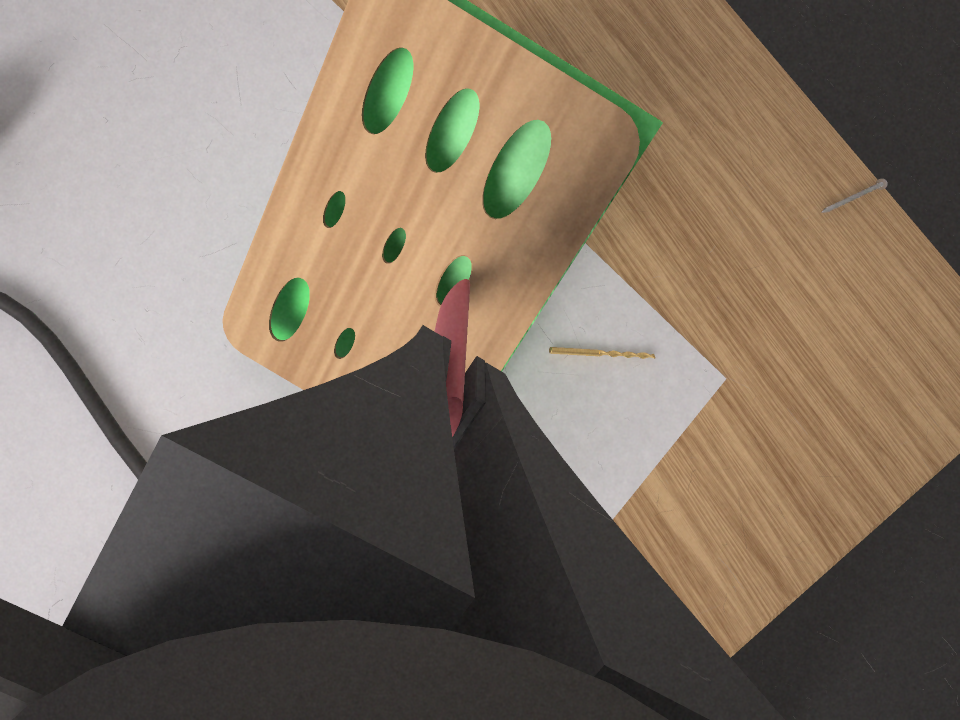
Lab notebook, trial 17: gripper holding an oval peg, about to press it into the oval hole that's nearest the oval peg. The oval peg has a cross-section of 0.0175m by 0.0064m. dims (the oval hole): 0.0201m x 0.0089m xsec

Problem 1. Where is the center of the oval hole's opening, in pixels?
(453, 281)
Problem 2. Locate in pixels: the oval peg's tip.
(453, 301)
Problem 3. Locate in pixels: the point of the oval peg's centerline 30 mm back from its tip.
(450, 327)
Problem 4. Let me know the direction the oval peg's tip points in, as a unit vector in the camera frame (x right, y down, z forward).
[0.00, -0.33, 0.94]
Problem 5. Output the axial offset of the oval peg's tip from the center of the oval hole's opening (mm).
11.3 mm
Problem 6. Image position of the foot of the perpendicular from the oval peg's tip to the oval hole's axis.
(445, 291)
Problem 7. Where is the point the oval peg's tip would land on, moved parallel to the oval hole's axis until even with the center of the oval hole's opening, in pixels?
(461, 291)
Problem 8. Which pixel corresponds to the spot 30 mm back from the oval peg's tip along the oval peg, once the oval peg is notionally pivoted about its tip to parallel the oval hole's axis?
(430, 332)
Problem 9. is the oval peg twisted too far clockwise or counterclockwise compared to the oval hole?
clockwise
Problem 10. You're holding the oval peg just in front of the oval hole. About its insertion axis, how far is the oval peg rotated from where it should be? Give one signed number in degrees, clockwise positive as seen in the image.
+2.6°
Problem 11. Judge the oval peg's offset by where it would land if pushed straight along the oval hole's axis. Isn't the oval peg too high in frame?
No
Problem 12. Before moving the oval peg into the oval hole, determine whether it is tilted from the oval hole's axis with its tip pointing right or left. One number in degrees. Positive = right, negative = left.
-10.9
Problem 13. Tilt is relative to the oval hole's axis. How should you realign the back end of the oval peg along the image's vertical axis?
Tilt it down
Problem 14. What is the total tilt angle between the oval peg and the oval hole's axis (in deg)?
11.4 degrees
